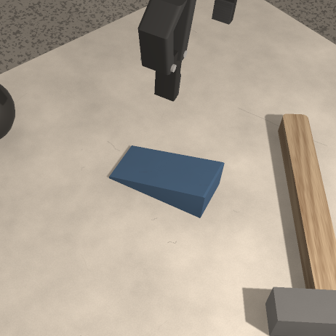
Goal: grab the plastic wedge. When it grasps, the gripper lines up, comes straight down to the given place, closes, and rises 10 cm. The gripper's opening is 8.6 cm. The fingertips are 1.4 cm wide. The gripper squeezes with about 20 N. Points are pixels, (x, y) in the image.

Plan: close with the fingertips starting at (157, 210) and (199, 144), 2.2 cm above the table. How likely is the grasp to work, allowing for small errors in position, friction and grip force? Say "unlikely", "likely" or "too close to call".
too close to call
